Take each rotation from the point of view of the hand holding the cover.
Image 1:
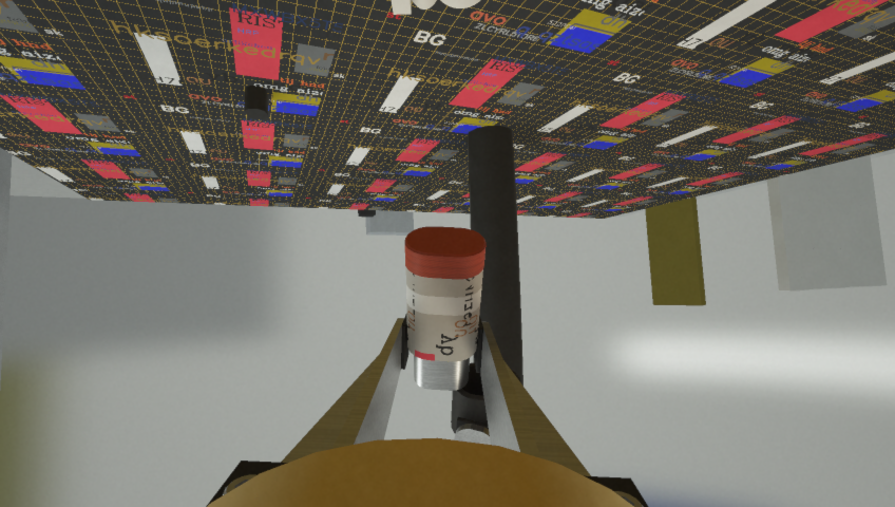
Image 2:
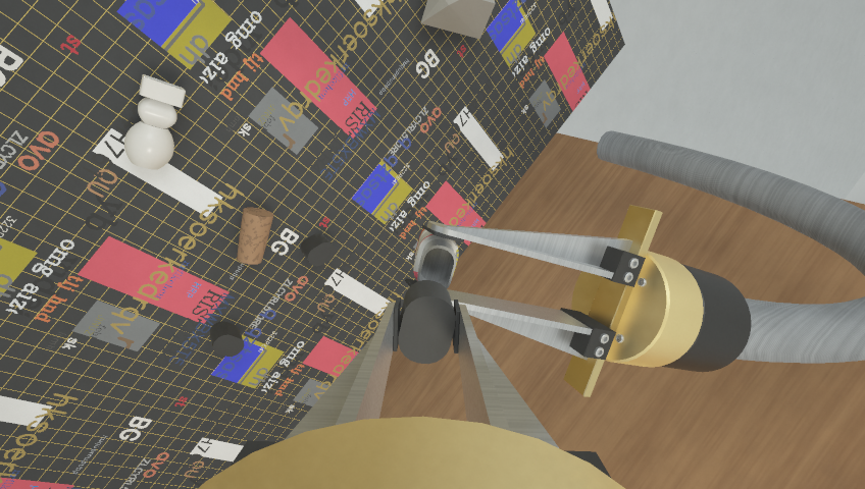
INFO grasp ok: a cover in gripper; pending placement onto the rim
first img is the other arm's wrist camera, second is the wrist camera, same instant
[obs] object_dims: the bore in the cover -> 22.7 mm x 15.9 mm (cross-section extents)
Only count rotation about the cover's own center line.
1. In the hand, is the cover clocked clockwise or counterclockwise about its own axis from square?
clockwise
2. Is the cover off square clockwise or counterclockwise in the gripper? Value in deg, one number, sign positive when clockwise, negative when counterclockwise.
10.7
